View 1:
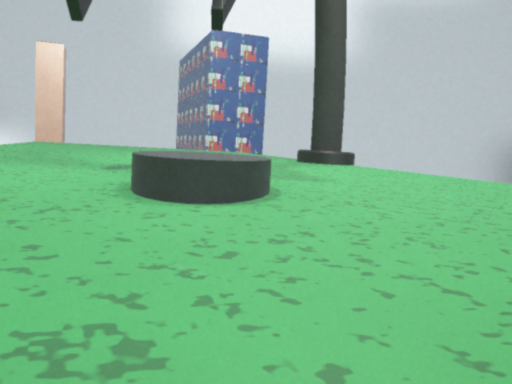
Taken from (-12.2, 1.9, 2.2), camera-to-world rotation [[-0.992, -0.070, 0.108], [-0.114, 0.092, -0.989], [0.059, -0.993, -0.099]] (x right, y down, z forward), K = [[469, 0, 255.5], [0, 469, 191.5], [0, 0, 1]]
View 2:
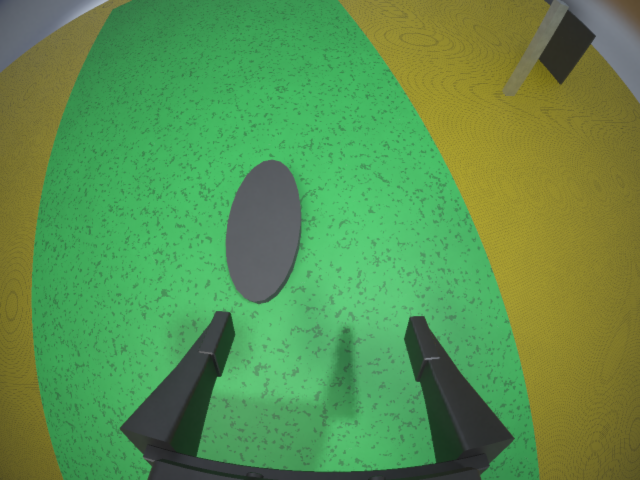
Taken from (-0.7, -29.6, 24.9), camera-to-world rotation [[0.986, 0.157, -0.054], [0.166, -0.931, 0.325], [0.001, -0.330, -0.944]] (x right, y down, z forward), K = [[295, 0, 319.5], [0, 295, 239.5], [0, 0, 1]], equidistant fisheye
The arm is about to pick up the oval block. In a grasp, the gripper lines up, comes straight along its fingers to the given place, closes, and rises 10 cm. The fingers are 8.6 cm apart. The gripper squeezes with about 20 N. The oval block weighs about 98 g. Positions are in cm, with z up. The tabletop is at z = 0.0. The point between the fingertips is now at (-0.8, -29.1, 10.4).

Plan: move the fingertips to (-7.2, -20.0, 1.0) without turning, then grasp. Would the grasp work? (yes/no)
yes

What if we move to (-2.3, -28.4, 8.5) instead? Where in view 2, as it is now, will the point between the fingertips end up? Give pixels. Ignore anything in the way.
(295, 312)
